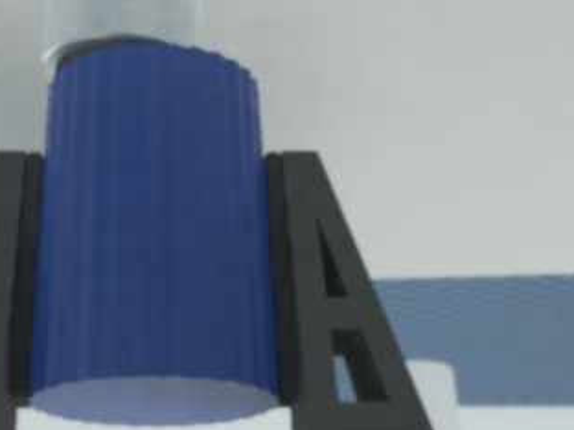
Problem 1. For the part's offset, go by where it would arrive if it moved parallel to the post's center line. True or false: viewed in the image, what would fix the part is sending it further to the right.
False
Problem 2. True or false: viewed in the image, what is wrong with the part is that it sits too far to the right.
True
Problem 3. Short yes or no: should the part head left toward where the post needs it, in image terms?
Yes
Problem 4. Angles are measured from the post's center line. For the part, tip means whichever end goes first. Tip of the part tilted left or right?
Left
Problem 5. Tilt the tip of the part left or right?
Right
